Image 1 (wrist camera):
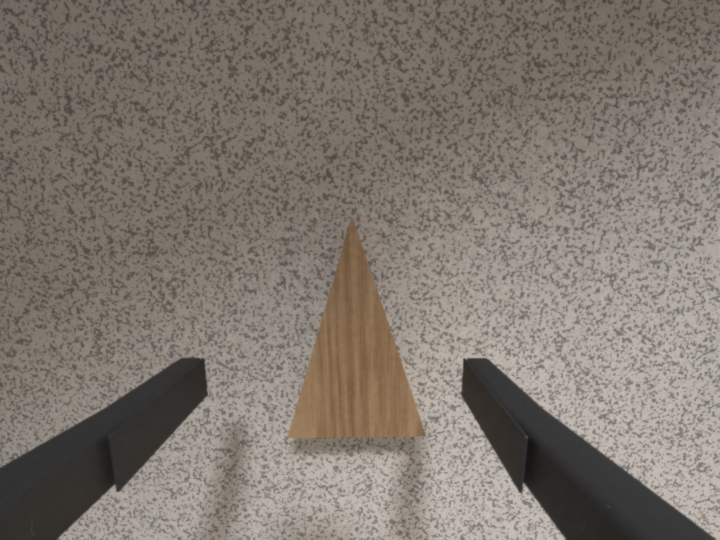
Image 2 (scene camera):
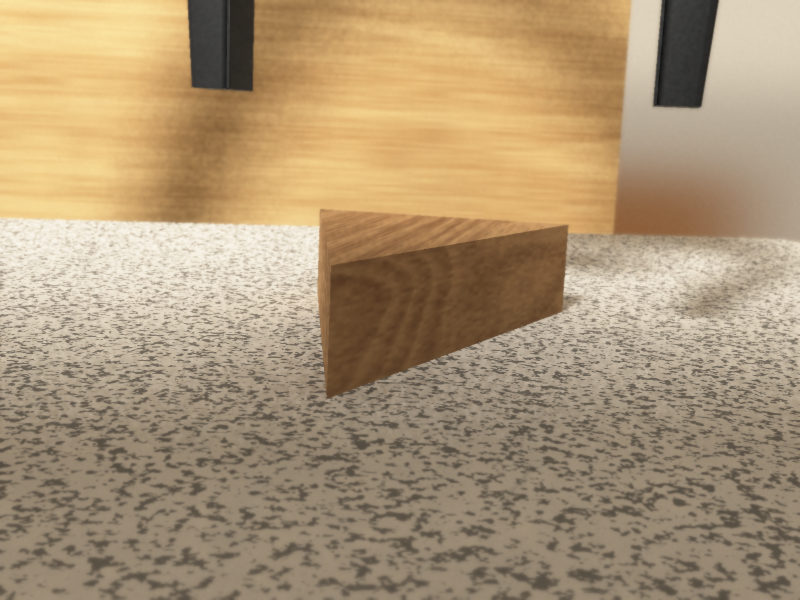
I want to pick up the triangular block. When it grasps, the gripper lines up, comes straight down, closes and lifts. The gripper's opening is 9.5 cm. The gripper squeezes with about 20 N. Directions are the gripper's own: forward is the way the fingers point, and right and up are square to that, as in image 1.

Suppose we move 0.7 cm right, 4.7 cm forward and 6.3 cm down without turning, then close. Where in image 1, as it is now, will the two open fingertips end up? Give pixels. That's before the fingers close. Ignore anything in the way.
(273, 434) and (438, 435)

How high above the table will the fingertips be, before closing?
0.8 cm

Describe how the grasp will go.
The fingers miss it, and close on air.
